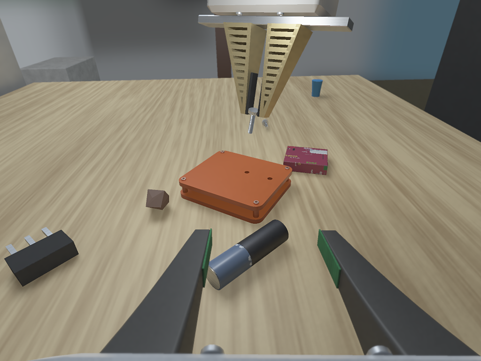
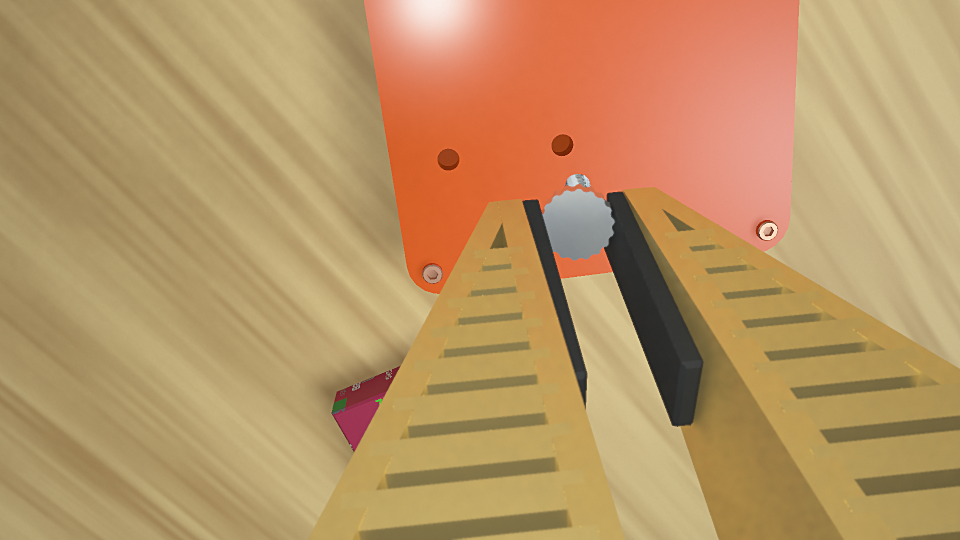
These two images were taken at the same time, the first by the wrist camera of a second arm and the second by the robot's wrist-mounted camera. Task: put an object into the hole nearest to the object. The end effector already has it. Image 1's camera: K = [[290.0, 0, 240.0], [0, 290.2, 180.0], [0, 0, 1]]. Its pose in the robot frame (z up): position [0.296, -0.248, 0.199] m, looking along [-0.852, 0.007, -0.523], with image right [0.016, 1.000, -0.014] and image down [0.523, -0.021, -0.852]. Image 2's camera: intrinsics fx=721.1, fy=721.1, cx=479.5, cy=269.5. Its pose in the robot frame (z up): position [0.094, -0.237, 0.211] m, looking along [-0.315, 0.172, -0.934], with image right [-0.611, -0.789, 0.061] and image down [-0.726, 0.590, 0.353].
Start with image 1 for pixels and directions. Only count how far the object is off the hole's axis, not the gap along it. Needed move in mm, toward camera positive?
-4 mm
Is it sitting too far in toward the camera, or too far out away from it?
Too far in toward the camera
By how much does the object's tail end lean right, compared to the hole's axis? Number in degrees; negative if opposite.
9
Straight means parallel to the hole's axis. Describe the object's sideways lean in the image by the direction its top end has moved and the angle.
Right, 9°
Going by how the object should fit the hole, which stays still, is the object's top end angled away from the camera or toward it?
The top end is angled 7 degrees toward the camera.
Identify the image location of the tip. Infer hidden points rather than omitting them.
(250, 132)
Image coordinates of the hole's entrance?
(246, 172)
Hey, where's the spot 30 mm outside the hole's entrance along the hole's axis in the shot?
(246, 143)
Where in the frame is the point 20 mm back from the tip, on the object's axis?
(253, 111)
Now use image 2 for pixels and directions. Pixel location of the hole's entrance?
(562, 145)
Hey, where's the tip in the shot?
(577, 185)
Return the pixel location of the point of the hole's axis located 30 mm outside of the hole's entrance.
(591, 178)
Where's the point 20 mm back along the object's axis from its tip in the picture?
(576, 221)
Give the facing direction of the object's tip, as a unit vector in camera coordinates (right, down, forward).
[0.13, -0.35, 0.93]
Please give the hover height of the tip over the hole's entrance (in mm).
42 mm
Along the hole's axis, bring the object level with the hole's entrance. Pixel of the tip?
(540, 136)
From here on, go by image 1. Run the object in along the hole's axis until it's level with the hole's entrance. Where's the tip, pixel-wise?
(249, 174)
